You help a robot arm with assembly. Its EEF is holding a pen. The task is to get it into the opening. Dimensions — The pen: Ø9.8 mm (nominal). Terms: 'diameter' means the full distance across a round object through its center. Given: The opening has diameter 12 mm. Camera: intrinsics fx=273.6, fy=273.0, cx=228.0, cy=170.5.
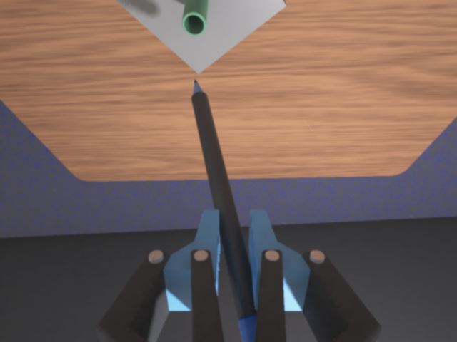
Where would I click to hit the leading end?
[195, 80]
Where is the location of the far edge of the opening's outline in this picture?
[193, 34]
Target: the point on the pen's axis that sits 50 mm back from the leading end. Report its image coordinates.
[210, 144]
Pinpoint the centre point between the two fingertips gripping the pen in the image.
[234, 228]
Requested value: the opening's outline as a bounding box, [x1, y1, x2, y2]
[184, 15, 203, 34]
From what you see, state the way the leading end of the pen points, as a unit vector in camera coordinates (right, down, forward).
[-0.22, -0.85, 0.49]
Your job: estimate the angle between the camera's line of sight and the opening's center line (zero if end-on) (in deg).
30°
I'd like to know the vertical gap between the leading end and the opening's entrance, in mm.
25.4 mm
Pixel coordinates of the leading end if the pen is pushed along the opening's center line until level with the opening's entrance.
[197, 54]
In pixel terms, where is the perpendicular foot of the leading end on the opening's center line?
[190, 50]
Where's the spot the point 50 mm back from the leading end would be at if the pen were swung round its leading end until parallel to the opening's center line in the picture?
[188, 143]
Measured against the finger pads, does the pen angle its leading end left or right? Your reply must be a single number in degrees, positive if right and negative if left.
-13
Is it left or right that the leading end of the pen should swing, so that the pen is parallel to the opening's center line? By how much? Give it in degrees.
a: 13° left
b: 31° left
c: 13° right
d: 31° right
c
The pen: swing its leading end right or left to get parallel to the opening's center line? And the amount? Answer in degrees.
right, 13°
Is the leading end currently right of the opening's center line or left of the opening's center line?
right
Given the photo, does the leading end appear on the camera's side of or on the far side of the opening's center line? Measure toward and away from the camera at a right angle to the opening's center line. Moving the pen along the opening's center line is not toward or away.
far side
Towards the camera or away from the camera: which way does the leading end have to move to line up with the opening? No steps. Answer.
towards
